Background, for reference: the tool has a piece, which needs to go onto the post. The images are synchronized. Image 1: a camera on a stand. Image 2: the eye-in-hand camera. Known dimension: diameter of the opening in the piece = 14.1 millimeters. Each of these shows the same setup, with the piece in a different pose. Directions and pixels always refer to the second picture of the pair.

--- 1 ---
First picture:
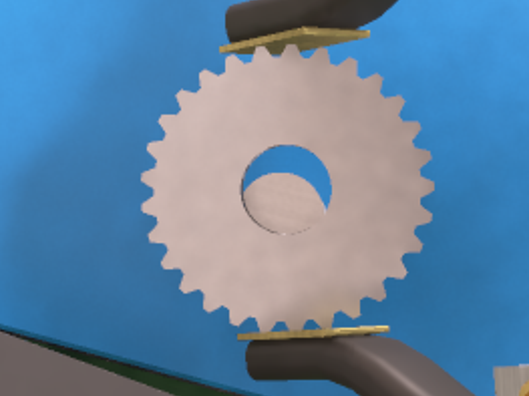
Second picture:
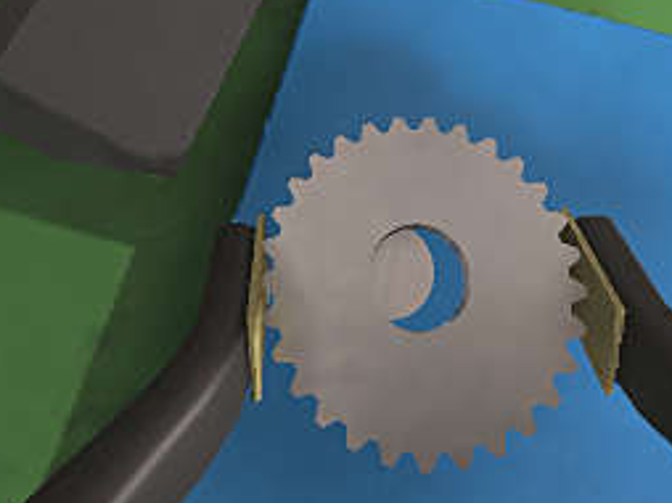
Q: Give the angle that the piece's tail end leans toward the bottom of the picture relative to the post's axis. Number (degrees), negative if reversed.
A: 0

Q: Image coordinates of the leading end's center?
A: [415, 278]

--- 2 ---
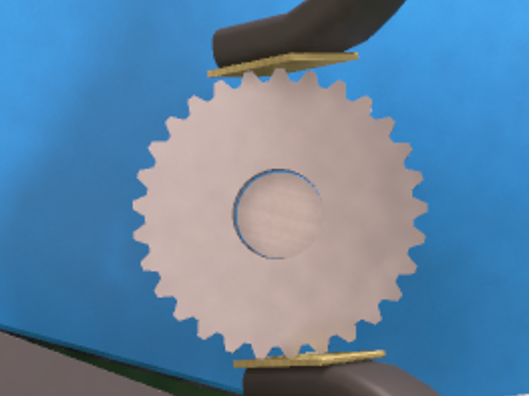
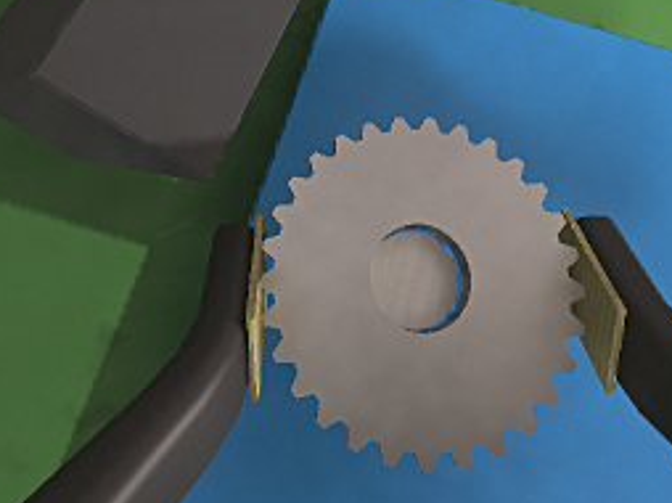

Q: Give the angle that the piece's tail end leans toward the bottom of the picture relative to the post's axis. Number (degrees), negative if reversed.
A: 0

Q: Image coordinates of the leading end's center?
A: [414, 278]

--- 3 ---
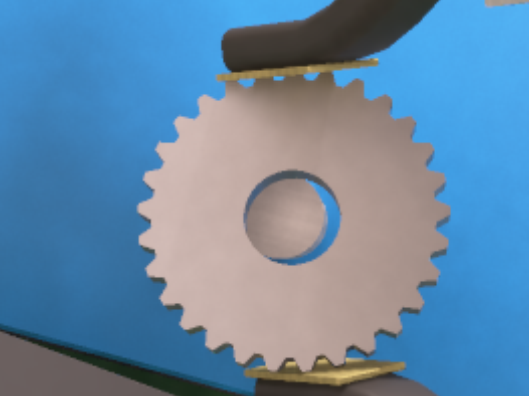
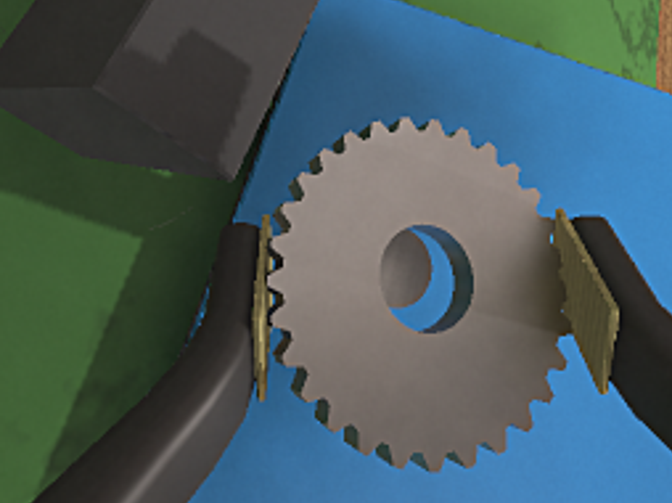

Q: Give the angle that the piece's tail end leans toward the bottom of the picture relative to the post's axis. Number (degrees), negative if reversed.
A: 0

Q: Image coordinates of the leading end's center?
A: [409, 278]

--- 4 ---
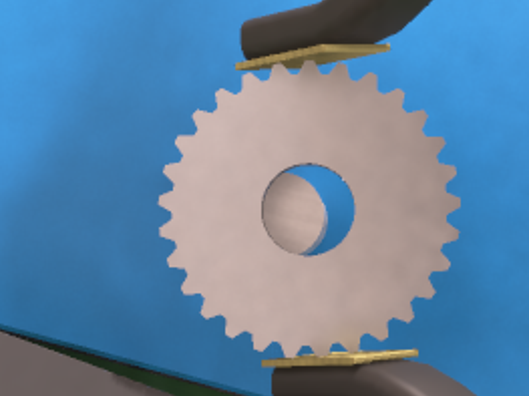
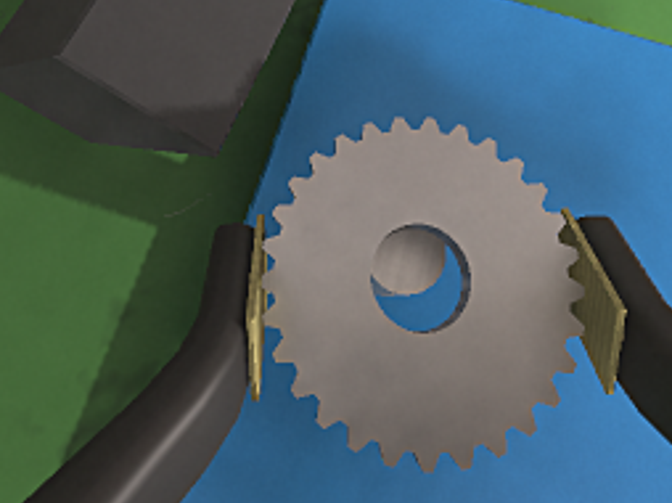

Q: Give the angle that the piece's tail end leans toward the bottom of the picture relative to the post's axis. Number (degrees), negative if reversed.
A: 0

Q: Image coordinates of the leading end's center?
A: [414, 278]

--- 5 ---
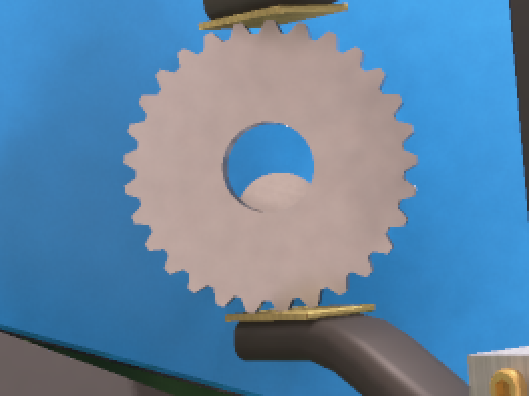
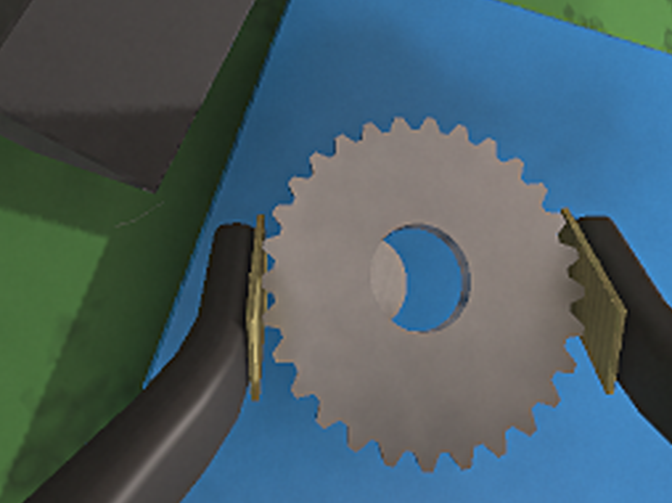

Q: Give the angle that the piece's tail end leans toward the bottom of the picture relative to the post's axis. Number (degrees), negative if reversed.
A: -3

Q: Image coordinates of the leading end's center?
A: [414, 278]

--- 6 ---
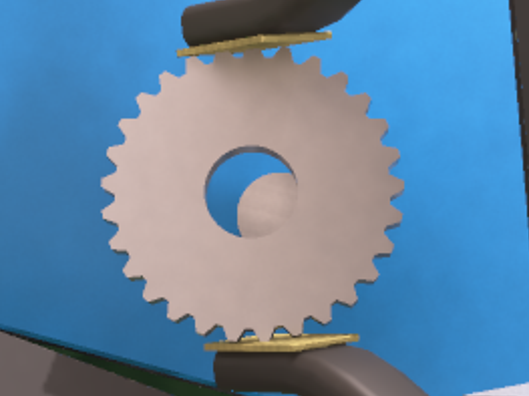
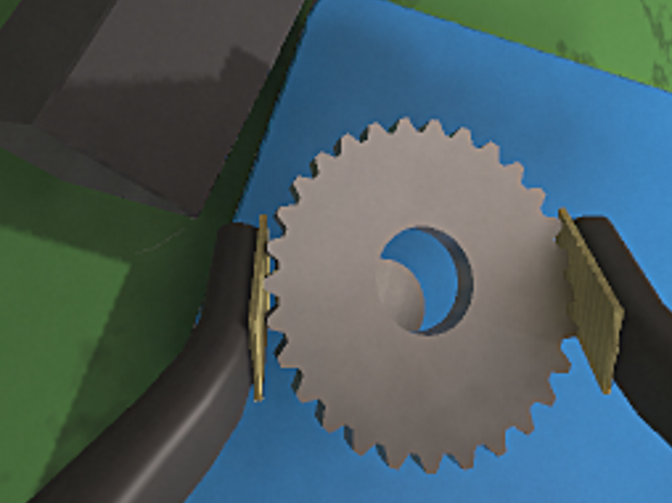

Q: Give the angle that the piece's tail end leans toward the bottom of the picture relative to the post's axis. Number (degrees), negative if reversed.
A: 1

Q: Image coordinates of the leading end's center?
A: [411, 278]
